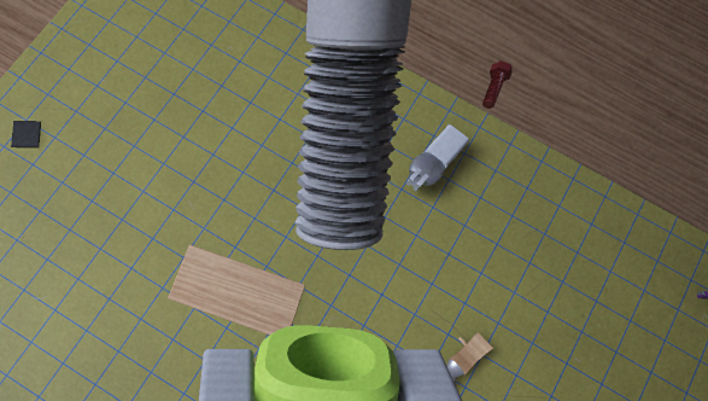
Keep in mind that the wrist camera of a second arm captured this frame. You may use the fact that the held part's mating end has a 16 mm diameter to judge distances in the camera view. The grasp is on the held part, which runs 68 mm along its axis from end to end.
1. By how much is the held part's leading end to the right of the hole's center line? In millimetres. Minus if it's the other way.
-0.6

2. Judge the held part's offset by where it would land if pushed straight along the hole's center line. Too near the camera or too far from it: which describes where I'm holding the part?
Too far from it.

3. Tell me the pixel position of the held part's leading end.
(338, 234)

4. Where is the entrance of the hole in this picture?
(331, 355)

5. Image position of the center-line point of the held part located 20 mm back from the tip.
(348, 121)

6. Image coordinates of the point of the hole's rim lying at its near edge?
(329, 380)

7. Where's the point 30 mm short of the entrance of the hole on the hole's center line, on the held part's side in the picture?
(345, 200)

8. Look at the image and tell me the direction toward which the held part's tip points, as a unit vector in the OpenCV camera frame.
[-0.01, 0.89, 0.45]

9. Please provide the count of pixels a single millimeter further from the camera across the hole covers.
2.9

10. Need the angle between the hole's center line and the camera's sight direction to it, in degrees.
57

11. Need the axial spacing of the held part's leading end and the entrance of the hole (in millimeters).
21.4

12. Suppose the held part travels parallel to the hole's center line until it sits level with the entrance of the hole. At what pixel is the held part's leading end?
(329, 336)

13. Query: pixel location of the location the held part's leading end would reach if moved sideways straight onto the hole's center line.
(340, 249)
